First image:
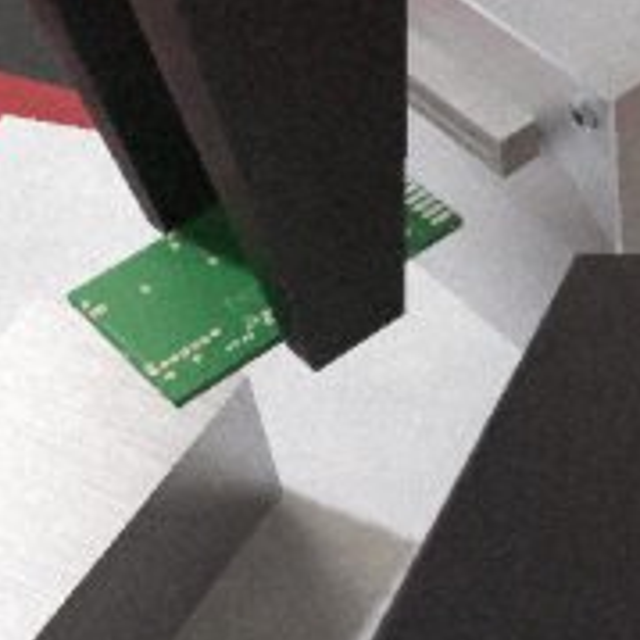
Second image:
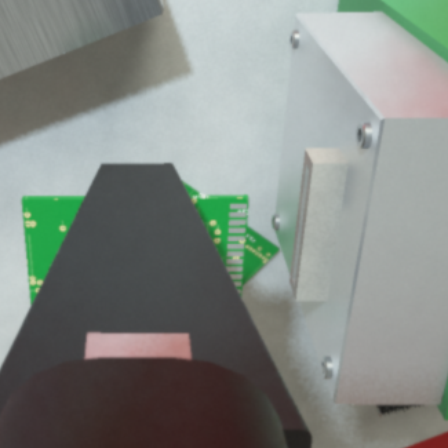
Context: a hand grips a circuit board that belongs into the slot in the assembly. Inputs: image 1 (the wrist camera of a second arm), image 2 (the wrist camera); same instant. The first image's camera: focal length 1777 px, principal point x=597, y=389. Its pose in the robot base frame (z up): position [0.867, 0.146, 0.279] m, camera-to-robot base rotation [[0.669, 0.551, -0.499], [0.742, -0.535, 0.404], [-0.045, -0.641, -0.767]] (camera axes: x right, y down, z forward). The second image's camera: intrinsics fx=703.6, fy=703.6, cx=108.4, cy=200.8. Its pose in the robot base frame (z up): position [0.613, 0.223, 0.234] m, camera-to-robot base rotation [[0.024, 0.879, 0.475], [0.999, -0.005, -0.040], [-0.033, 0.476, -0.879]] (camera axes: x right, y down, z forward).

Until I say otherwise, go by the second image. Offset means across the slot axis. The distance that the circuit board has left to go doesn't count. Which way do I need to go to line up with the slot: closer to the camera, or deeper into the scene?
Closer to the camera.
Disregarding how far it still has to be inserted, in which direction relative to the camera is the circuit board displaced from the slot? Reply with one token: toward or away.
away
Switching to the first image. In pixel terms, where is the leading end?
x=403, y=175
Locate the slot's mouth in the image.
x=429, y=106
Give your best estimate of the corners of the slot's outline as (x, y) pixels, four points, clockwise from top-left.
x=370, y=55, x=490, y=146, x=491, y=159, x=372, y=68
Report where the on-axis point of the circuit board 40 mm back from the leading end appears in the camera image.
x=176, y=315
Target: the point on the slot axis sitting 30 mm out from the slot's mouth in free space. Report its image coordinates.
x=268, y=203
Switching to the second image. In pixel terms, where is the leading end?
x=244, y=252
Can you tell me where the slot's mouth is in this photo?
x=300, y=227
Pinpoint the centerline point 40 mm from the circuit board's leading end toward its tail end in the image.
x=67, y=252
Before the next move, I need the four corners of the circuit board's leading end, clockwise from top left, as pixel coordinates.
x=248, y=194, x=249, y=197, x=241, y=306, x=240, y=302
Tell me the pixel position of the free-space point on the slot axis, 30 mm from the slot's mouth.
x=161, y=227
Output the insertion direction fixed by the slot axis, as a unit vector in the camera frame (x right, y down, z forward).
[1.00, -0.01, -0.04]
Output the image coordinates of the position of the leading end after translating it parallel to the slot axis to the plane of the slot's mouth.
x=295, y=252
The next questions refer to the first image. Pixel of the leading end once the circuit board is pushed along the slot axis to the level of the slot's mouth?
x=462, y=138
